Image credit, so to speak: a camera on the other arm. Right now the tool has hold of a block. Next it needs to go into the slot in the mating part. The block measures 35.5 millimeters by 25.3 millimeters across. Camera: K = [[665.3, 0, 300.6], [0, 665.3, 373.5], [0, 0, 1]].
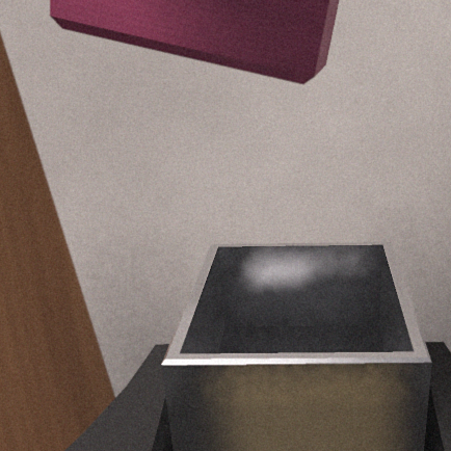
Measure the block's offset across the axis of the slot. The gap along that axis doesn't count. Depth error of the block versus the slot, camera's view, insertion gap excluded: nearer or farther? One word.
farther
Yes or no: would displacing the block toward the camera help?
Yes
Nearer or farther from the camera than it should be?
farther
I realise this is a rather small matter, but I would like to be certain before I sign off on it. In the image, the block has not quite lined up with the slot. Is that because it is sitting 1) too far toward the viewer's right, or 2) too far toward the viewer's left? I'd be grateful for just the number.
2
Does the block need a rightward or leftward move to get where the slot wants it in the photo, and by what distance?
Rightward, 9.1 mm
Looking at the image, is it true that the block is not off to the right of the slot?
Yes
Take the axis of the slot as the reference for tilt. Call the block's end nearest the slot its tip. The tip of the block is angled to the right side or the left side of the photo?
It is angled to the left side.
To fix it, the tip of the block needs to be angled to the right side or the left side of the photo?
It needs to be angled to the right side.
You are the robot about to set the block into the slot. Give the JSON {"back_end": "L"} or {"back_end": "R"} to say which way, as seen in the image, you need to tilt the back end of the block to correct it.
{"back_end": "L"}
